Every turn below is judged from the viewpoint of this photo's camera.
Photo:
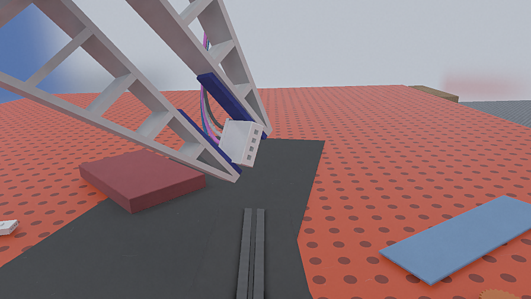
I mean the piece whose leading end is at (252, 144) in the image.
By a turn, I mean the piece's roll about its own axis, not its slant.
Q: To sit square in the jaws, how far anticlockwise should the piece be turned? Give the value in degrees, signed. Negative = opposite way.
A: -25
